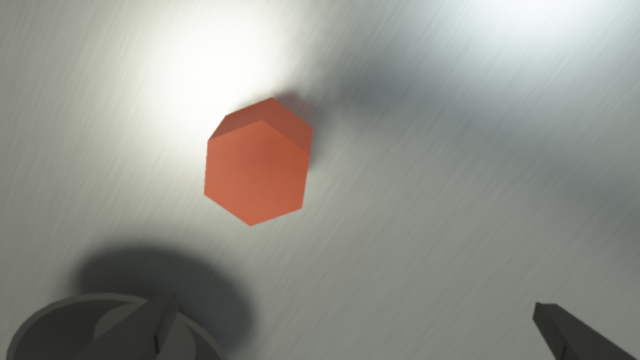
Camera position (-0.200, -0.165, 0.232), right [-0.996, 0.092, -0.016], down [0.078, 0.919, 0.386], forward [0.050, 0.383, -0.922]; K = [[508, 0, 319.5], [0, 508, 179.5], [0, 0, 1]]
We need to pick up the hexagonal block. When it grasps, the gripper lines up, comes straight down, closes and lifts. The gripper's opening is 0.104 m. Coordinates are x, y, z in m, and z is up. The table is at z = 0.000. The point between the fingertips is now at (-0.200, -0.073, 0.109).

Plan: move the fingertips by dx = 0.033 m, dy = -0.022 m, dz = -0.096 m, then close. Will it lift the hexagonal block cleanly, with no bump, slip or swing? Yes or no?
Yes

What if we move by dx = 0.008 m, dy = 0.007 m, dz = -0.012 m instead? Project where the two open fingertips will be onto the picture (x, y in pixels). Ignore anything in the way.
(166, 297) and (491, 305)

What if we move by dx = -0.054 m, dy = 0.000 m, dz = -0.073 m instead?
(351, 187) and (599, 193)

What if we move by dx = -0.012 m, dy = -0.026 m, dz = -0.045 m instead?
(231, 162) and (525, 169)

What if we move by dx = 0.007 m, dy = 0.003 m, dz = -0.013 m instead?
(169, 287) and (494, 295)
